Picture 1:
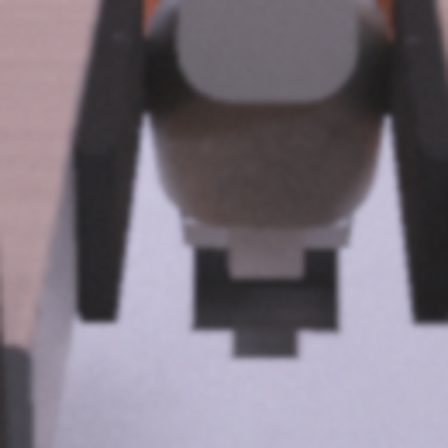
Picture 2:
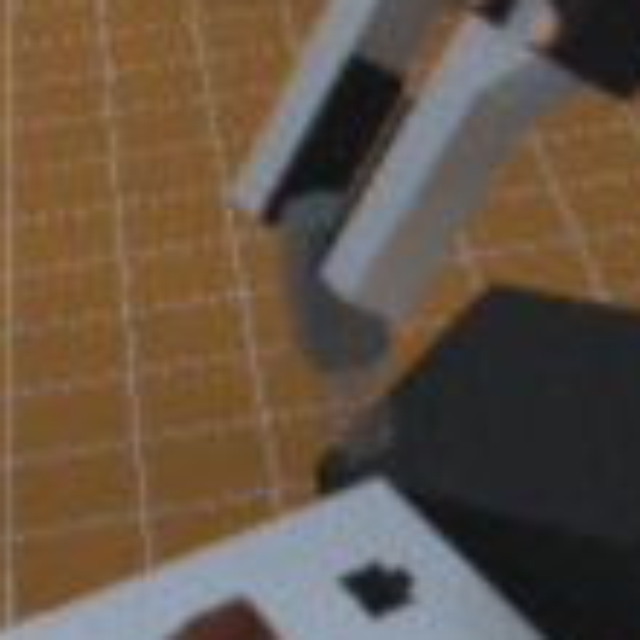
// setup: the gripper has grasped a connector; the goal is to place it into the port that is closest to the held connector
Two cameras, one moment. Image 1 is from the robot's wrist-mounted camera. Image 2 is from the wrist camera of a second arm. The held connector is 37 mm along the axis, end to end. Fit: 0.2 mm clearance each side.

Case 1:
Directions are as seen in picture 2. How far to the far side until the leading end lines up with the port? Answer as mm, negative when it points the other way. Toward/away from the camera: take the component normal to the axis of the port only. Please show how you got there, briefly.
Picture 2: leading end at (353, 435), port at (376, 590)
Picture 1: leading end at (267, 202), port at (265, 289)
Let g be the gap along the axis, d the offset away from picture 2's camera, and s the offset to the right in picture 2
s ≈ 0.2 mm
In picture 2 it looks 22.1 mm out along the axis: 0.78 g + 0.62 d = 22.1
In picture 1 it looks 0.0 mm across the axis (right is positive): 0.92 d - 0.38 s = 0.0
Solving: g = 28.3 mm, d = 0.1 mm
Final answer: -0.1
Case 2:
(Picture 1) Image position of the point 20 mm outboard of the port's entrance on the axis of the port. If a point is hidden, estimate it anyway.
(266, 228)
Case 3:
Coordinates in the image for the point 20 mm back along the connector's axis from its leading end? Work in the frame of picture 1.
(267, 119)
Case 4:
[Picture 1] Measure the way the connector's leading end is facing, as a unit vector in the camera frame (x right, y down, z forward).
[0.00, 0.34, 0.94]
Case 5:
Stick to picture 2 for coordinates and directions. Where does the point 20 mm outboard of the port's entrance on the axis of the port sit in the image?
(359, 482)
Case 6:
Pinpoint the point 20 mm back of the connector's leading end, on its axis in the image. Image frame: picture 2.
(335, 316)
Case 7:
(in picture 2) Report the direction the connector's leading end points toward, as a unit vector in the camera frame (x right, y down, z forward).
[0.05, 0.83, 0.56]
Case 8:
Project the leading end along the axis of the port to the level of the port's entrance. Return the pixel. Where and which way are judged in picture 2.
(377, 589)
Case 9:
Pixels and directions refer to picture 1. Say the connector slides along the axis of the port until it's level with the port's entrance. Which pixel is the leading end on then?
(266, 291)
